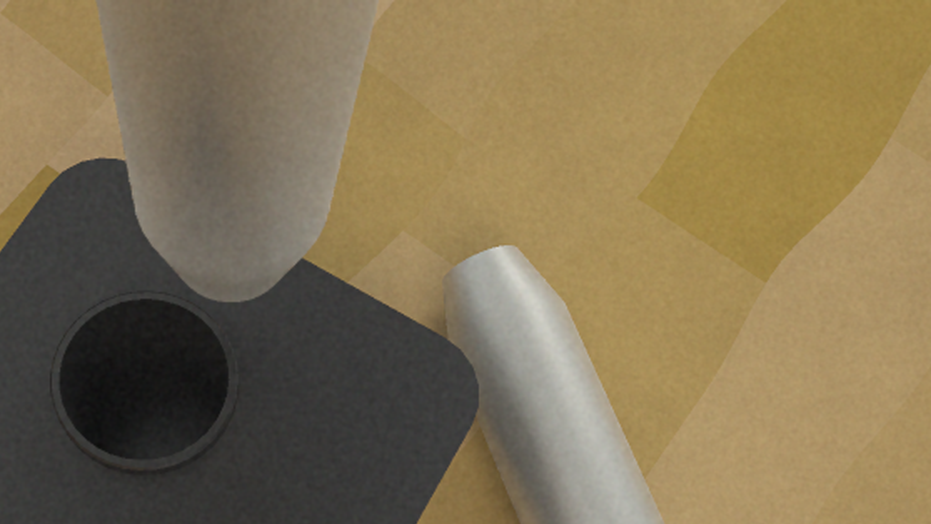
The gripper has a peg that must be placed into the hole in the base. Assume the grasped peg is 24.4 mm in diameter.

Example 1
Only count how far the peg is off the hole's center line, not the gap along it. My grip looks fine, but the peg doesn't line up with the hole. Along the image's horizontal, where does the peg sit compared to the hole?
To the right of it.
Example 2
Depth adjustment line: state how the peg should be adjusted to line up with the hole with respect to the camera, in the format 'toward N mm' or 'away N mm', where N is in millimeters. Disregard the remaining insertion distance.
toward 10 mm
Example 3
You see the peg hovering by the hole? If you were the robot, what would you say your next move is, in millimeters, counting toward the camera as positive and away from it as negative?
+10 mm
